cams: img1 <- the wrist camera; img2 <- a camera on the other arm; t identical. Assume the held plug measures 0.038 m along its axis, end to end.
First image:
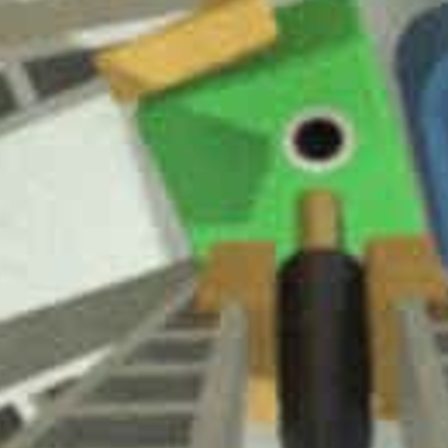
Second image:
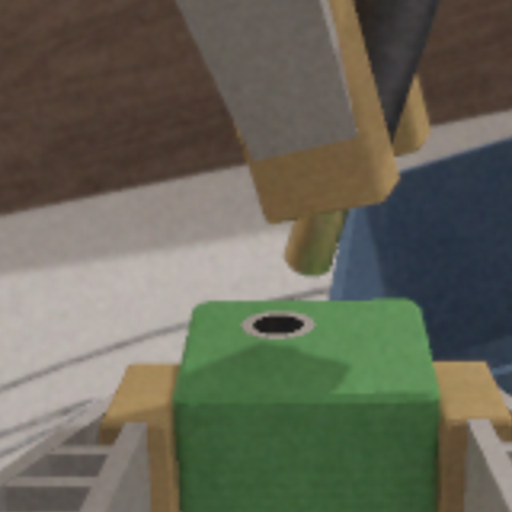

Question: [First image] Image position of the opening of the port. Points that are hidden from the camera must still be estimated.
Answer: (318, 140)

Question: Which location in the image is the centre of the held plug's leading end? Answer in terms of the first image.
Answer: (318, 198)

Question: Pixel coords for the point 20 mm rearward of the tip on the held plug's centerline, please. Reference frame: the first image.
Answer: (323, 342)

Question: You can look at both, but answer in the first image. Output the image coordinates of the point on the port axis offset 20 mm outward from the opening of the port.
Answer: (329, 232)

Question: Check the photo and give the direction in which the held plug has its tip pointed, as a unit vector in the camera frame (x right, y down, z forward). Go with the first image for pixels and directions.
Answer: [0.00, -0.80, 0.59]

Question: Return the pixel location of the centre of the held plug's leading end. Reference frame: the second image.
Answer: (304, 268)

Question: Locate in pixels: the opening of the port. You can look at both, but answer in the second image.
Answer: (278, 325)

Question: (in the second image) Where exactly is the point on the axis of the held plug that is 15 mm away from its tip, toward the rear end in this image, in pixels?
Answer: (343, 144)

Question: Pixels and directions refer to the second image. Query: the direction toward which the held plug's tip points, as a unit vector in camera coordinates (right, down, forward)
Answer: [-0.26, 0.80, 0.53]

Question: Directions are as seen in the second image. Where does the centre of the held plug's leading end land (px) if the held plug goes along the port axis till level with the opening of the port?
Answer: (305, 329)

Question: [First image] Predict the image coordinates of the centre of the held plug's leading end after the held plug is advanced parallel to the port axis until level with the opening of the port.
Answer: (314, 165)

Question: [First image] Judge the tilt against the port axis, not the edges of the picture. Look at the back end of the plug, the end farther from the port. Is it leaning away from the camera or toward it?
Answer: Away

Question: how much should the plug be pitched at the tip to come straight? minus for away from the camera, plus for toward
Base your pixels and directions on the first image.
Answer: -17°

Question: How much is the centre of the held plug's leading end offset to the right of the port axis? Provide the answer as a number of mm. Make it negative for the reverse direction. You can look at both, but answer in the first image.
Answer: -0.8

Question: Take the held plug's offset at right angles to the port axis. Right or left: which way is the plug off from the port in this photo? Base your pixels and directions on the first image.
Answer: It's off to the left.

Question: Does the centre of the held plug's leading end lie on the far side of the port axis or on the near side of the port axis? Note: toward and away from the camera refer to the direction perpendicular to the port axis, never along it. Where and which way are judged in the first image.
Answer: Far side

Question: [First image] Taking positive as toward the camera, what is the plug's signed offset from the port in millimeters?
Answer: -3.4 mm

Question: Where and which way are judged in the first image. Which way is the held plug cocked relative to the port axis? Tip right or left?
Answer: Right
